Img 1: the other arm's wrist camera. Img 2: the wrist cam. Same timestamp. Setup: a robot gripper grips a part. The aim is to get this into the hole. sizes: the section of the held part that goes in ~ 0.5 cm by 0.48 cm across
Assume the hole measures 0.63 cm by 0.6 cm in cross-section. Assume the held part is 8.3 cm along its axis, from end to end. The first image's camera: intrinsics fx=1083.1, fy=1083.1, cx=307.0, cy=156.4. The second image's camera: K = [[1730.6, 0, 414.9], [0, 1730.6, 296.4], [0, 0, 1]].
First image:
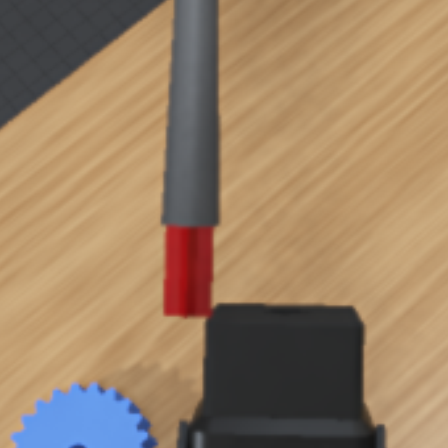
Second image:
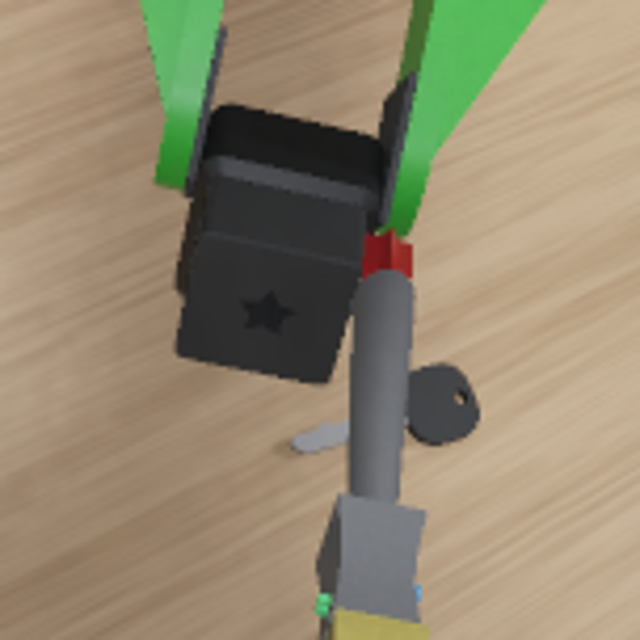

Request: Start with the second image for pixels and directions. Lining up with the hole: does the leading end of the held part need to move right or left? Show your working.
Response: Leading end at (386, 245), hole at (266, 313)
Gap along the axis ≈ 0.8 mm
Pushed straight in, it lands at (387, 240)
Its miss has a component of 112.9 px right
Scale that way ≈ 9.58 px/mm
Offset = 112.9 / 9.58 = 11.8 mm
Final answer: left

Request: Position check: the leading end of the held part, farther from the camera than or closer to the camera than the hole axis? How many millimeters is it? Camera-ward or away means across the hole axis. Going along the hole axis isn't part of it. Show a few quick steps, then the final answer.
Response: The second image: leading end at (386, 245), hole at (266, 313)
The first image: leading end at (188, 315), hole at (285, 311)
Let g be the gap along the axis, d the offset away from the second image's camera, and s the offset to the right in the second image
s ≈ 11.8 mm
In the second image it looks -8.6 mm out along the axis: 0.63 g + 0.77 d - 0.04 s = -8.6
In the first image it looks -0.6 mm out along the axis: 0.99 g + 0.11 d - 0.02 s = -0.6
Solving: g = 0.9 mm, d = -11.3 mm
Final answer: closer, 11.3 mm
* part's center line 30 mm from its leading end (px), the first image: (195, 29)
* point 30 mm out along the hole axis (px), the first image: (291, 54)
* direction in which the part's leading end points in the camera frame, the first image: [-0.02, 1.00, -0.03]
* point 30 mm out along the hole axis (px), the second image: (238, 516)
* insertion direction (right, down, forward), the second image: [0.02, -0.62, 0.78]
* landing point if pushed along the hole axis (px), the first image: (188, 323)
